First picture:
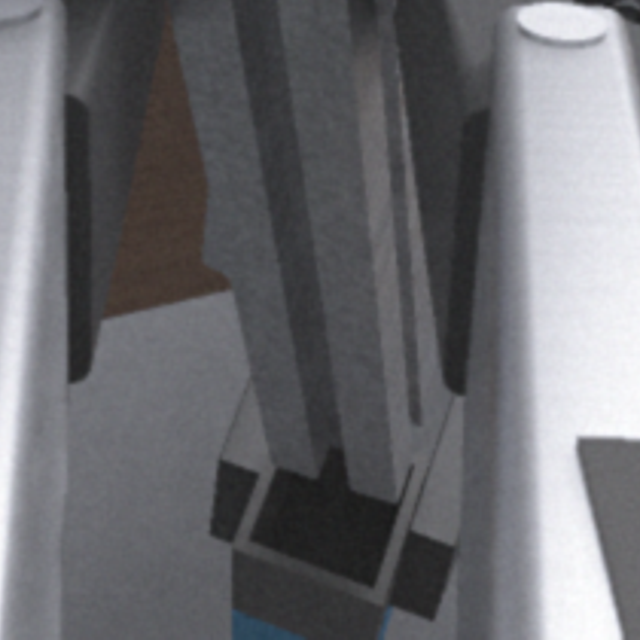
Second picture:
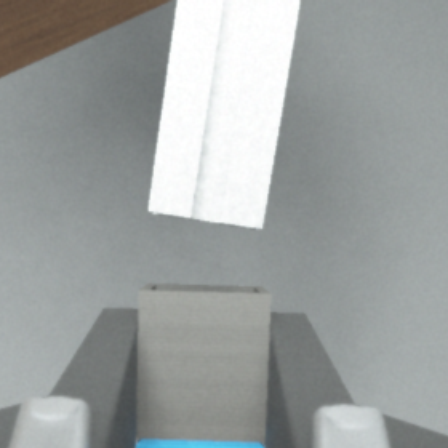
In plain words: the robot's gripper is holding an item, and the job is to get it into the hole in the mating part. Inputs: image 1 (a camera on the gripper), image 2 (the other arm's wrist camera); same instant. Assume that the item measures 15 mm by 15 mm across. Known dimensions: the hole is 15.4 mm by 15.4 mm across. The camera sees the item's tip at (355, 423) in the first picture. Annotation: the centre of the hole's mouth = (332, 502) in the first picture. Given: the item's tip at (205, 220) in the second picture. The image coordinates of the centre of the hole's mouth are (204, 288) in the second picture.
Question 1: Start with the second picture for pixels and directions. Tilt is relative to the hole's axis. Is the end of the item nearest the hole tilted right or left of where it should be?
left
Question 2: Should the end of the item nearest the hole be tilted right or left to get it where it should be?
right
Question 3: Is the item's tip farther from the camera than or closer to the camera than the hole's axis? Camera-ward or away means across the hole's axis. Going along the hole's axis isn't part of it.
closer
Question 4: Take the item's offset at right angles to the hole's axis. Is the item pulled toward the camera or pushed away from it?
pulled
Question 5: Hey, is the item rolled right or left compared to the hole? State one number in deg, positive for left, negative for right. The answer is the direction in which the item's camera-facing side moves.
0
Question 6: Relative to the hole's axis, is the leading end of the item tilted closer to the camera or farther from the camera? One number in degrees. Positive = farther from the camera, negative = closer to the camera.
0
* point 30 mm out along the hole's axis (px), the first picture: (346, 390)
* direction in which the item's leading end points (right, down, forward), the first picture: [0.08, 0.69, 0.72]
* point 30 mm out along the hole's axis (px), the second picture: (211, 76)
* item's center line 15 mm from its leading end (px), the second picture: (222, 110)
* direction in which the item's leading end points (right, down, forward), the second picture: [-0.15, 0.97, 0.17]
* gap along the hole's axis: 10 mm
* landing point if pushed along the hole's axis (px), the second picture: (203, 290)
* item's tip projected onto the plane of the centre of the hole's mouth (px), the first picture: (350, 458)
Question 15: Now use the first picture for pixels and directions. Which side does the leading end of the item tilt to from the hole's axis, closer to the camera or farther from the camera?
closer
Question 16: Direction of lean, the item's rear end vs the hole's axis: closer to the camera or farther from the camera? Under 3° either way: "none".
none
